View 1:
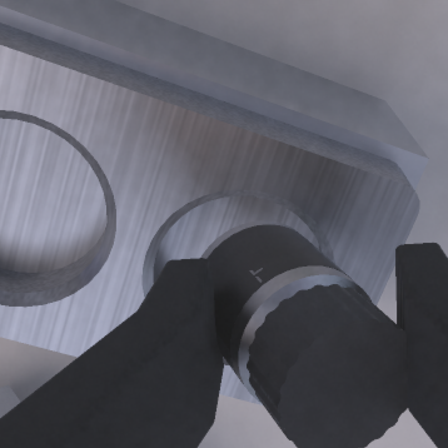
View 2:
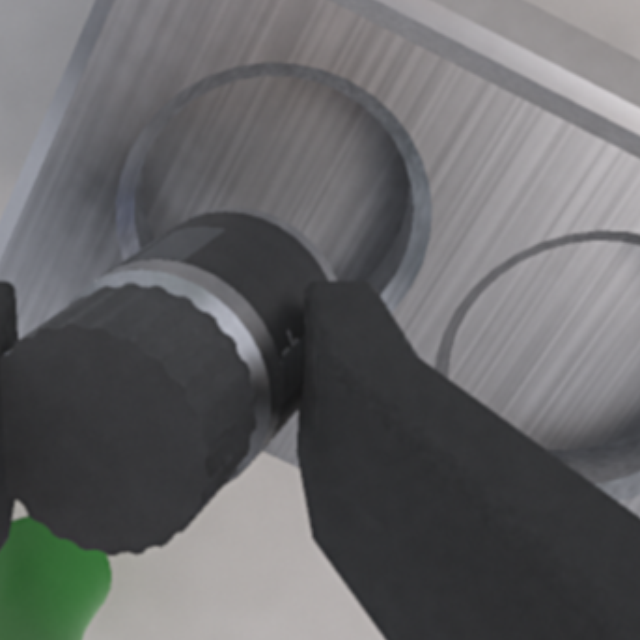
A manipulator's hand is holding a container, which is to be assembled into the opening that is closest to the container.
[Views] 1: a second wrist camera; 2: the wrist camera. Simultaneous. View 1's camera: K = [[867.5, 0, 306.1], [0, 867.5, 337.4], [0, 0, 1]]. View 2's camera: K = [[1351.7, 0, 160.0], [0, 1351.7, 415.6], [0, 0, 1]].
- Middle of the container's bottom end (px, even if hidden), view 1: (250, 279)
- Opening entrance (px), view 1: (240, 282)
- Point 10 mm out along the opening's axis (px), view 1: (242, 305)
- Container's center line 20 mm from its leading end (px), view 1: (296, 329)
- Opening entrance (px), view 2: (271, 221)
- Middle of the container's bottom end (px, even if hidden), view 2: (248, 305)
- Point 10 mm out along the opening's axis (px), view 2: (269, 250)
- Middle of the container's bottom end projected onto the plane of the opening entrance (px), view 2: (253, 266)
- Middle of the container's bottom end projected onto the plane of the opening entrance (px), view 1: (247, 253)
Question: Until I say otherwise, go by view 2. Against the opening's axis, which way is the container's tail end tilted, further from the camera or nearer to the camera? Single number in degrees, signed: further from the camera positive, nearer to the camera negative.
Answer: -1
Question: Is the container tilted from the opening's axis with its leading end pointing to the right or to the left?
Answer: Right
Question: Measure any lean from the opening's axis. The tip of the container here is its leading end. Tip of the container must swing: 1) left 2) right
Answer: 1
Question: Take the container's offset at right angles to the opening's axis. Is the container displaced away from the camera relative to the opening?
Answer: Yes
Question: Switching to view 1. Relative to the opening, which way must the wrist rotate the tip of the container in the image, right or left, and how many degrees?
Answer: Right, 19 degrees
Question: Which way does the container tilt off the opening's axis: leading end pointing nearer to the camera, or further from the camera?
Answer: Nearer
